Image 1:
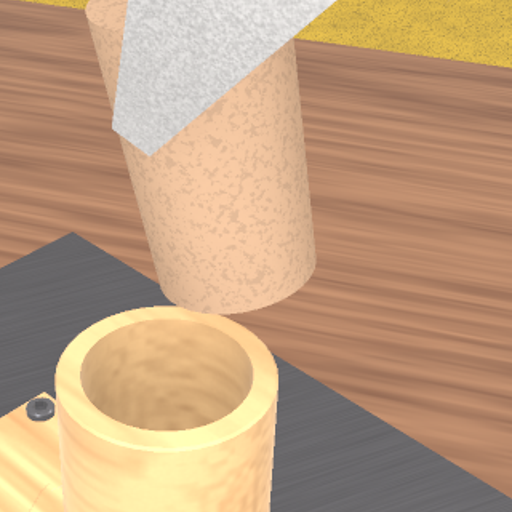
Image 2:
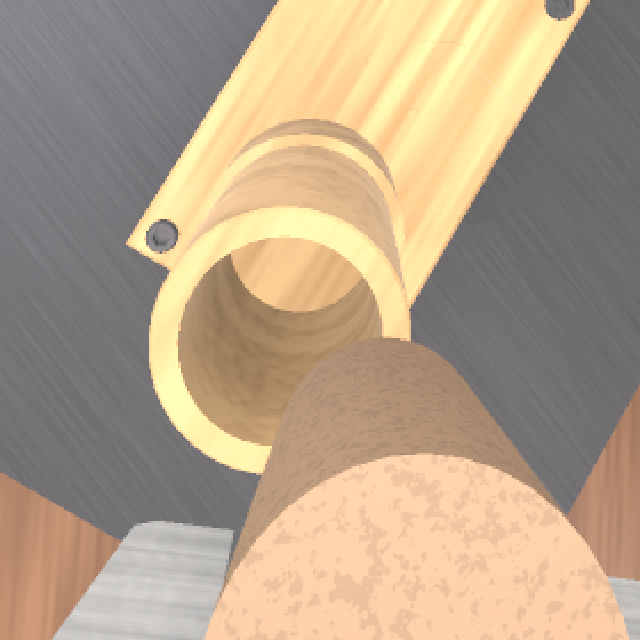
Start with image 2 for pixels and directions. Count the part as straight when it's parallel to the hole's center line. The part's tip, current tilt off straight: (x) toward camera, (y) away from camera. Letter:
y

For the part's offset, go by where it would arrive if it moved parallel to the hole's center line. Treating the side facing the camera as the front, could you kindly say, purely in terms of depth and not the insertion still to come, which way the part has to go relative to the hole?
Toward the front

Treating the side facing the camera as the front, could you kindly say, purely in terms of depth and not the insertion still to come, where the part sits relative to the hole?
Behind it

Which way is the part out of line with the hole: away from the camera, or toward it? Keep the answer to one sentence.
It is out of line away from the camera.

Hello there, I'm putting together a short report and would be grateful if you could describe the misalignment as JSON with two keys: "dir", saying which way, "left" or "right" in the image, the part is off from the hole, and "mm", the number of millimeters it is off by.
{"dir": "right", "mm": 12.4}
